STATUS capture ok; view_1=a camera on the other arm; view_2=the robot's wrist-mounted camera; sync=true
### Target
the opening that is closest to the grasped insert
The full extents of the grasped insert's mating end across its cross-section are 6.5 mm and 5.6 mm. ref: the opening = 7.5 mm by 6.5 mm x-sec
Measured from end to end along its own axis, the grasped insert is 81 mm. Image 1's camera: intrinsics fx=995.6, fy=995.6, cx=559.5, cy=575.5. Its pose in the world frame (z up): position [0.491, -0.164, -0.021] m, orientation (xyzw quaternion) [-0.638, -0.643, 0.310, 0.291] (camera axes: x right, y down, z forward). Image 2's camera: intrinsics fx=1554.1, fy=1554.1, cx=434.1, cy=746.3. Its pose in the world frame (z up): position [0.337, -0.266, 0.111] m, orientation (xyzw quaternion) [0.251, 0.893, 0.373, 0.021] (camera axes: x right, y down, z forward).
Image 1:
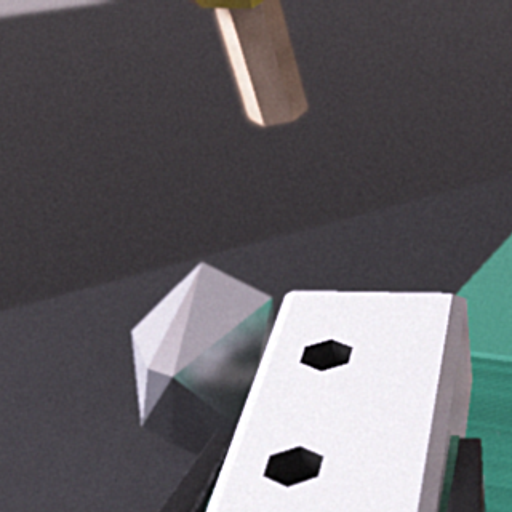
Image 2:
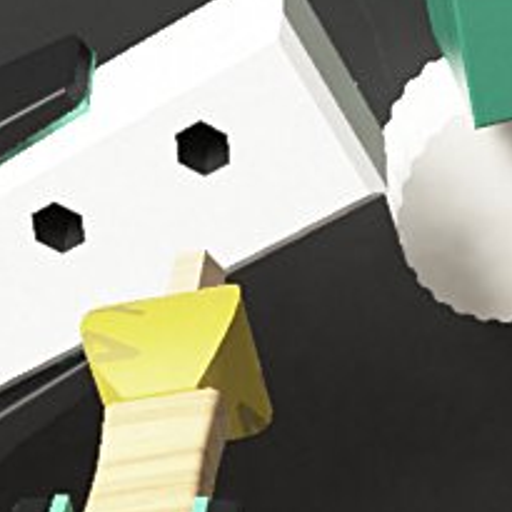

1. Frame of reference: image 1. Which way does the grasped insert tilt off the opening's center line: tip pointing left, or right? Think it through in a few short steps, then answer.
Tip at (279, 114)
10 mm back along its center line: (250, 14)
If it were straight, that would be at (259, 14)
The difference has a component of 9.2 px left
At about 10.04 px/mm, that's 9.2 / 10.04 = 0.9 mm
Its tail end leans asin(0.9 / 10) = 5° that way, so its tip points right
Final answer: Right
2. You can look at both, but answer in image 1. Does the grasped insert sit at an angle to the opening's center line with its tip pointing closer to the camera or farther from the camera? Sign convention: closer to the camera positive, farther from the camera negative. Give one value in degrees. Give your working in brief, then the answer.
Tip at (279, 114)
10 mm back along its center line: (250, 14)
If it were straight, that would be at (259, 14)
The difference has a component of 1.7 px farther from the camera
At about 3.44 px/mm, that's 1.7 / 3.44 = 0.5 mm
Its tail end leans asin(0.5 / 10) = 3° that way, so its tip points closer to the camera
Final answer: +3
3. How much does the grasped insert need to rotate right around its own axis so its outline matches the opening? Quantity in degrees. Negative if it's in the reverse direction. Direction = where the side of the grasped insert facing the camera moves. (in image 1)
+18
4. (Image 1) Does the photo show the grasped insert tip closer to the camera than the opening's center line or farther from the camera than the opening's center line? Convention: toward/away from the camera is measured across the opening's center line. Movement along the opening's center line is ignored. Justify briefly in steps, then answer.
Image 1: tip at (279, 114), opening at (326, 354)
Image 2: tip at (198, 274), opening at (202, 148)
Let g be the gap along the axis, d the offset away from image 1's camera, and s the offset to the right in image 1
s ≈ 0.0 mm
In image 1 it looks 25.9 mm out along the axis: 0.83 g + 0.56 d = 25.9
In image 2 it looks 12.8 mm out along the axis: 0.47 g - 0.73 d + 0.5 s = 12.8
Solving: g = 30.0 mm, d = 1.8 mm
Final answer: Farther
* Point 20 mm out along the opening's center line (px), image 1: (298, 209)
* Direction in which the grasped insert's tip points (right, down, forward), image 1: [0.09, 0.69, 0.72]
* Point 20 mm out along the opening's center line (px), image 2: (193, 235)
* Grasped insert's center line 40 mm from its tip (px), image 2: (156, 475)
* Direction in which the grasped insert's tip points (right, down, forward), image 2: [-0.02, -0.68, 0.73]
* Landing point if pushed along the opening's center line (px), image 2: (211, 139)
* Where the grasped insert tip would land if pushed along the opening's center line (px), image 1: (324, 347)
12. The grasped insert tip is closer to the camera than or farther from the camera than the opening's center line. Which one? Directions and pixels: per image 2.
Closer
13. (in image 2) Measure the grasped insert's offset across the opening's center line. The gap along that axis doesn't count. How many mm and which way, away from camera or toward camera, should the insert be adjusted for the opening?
1.4 mm away from the camera.
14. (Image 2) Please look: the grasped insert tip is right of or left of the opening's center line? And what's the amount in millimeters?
Right, 0.9 mm
